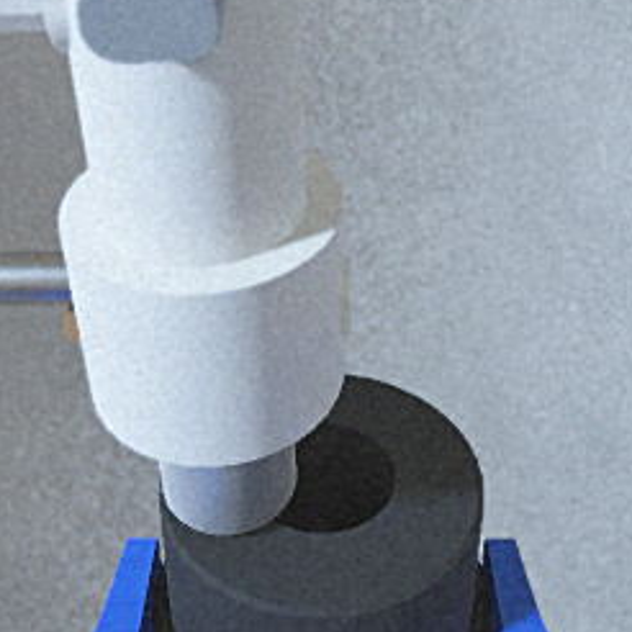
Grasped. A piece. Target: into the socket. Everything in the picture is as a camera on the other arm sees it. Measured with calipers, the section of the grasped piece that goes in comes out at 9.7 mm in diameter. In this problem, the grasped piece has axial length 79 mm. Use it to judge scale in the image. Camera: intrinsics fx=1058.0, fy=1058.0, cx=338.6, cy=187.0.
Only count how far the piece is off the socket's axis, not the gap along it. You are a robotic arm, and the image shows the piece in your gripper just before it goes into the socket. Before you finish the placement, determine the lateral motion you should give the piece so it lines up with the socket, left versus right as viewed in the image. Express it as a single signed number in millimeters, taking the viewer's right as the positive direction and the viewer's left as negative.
+6.8 mm
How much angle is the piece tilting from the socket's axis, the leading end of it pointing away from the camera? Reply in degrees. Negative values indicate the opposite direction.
4
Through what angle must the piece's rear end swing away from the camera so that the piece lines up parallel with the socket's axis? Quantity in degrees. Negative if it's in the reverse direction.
4
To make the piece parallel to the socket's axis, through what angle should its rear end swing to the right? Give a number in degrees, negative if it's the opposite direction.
1
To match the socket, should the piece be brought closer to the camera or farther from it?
Farther
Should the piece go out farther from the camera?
Yes
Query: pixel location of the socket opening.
(322, 475)
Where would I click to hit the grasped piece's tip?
(230, 482)
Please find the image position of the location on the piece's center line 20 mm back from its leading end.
(209, 270)
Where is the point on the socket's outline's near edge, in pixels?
(326, 533)
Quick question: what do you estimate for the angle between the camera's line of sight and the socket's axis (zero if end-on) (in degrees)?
44
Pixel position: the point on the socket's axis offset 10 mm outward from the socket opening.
(322, 372)
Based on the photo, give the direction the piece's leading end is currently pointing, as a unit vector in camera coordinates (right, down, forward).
[0.01, 0.82, 0.57]
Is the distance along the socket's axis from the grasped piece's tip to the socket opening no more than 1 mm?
Yes
